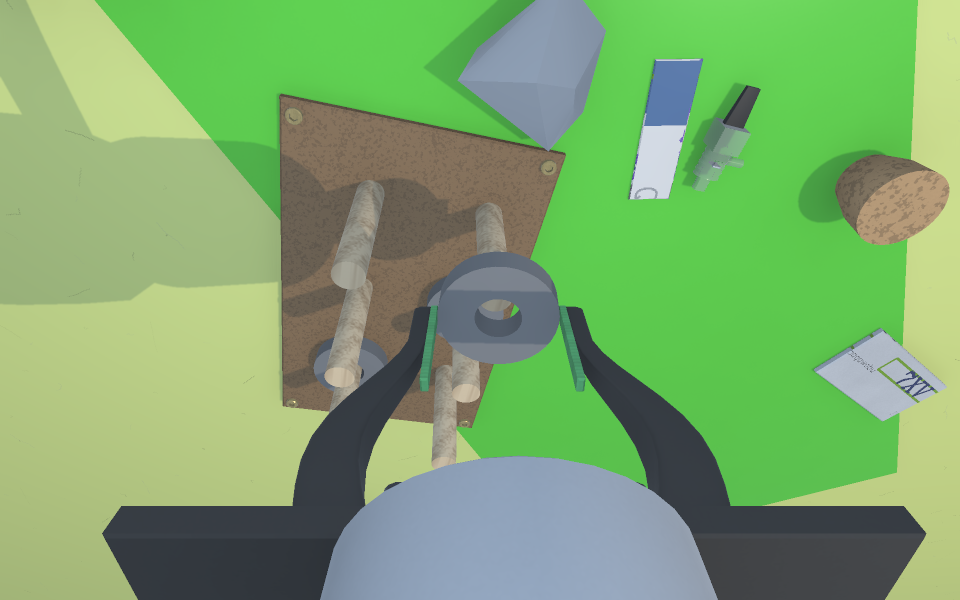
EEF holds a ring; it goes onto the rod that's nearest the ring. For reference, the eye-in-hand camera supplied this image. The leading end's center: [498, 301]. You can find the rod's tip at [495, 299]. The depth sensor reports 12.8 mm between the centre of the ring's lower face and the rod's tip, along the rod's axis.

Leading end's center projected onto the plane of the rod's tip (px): [496, 276]
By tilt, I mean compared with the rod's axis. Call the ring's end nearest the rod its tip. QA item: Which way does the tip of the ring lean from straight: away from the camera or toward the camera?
The tip leans 4.2° away from the camera.
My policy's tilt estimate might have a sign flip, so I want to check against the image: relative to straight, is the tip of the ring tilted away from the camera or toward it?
The tip is tilted away from the camera.
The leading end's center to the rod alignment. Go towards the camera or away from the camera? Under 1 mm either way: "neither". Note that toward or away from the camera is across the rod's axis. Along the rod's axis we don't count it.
Away
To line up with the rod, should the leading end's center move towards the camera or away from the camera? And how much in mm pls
Away, 9.4 mm
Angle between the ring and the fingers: 6.0 degrees
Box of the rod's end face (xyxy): [479, 286, 512, 311]
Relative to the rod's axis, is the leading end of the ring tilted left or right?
Right
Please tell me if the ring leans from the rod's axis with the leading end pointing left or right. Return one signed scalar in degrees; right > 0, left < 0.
+3.5
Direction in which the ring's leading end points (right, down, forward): [0.04, -0.58, 0.81]
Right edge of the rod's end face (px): [512, 297]
